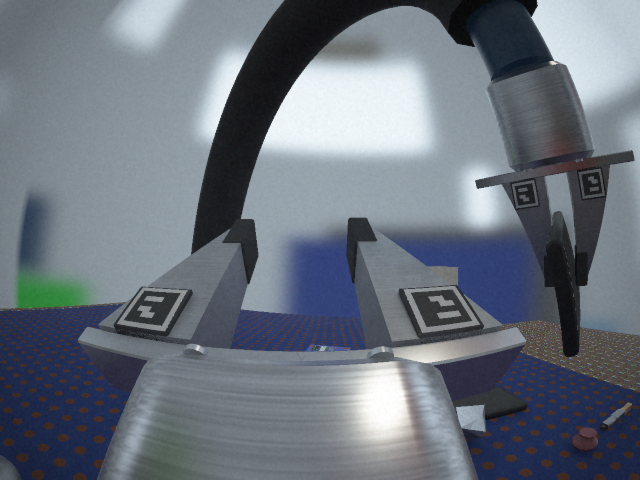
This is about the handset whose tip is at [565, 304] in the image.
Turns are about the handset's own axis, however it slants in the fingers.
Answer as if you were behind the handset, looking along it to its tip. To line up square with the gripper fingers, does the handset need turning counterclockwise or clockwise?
counterclockwise
